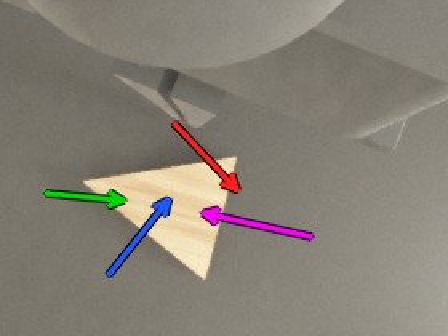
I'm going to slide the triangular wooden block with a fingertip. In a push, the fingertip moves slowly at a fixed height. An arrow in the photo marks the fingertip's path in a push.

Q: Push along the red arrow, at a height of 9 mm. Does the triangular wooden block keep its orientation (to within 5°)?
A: No
